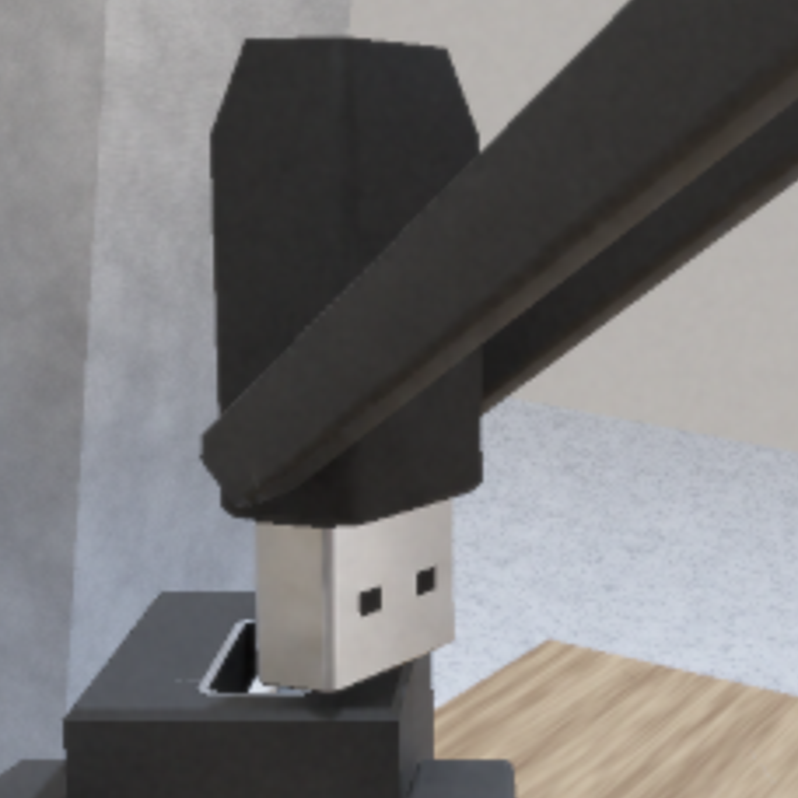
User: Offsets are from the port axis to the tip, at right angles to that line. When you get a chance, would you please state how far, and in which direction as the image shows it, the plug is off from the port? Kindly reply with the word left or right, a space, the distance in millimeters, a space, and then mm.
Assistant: right 6.0 mm
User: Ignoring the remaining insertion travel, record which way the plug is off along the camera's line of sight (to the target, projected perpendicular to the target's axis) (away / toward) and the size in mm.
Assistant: Toward, 6.2 mm
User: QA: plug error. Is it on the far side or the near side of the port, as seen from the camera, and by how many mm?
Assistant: Near side, 6.2 mm
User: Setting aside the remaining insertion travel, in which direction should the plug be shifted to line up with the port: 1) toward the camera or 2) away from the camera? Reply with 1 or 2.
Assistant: 2
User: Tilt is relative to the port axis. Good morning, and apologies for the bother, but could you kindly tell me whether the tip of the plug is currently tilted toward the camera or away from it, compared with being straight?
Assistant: Toward
